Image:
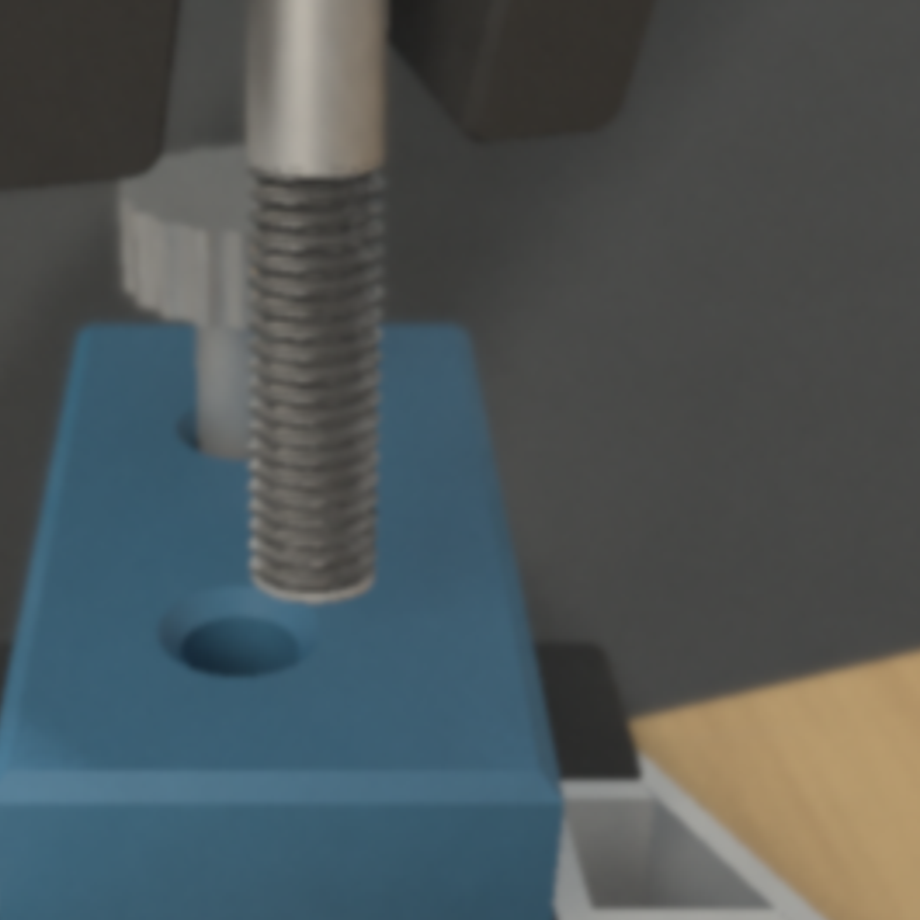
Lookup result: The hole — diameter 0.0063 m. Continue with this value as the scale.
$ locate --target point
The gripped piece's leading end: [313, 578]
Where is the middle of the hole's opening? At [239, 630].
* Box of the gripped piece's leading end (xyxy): [251, 553, 375, 604]
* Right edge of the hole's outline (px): [298, 630]
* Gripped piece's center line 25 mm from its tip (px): [316, 22]
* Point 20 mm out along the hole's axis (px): [235, 273]
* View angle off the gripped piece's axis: 65°
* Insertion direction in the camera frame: [0.00, 0.84, 0.55]
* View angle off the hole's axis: 56°
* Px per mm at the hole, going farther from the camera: 10.5
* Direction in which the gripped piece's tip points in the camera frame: [0.00, 0.90, 0.44]
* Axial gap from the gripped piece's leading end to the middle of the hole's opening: 8.2 mm
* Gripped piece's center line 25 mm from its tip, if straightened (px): [320, 40]
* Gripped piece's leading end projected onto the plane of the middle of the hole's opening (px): [311, 720]
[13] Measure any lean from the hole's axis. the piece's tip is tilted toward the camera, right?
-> yes
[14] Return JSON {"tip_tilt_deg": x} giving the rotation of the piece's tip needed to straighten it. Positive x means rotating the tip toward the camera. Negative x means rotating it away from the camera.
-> {"tip_tilt_deg": -7}
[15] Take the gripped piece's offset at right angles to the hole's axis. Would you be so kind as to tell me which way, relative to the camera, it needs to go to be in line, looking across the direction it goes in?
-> Away from the camera
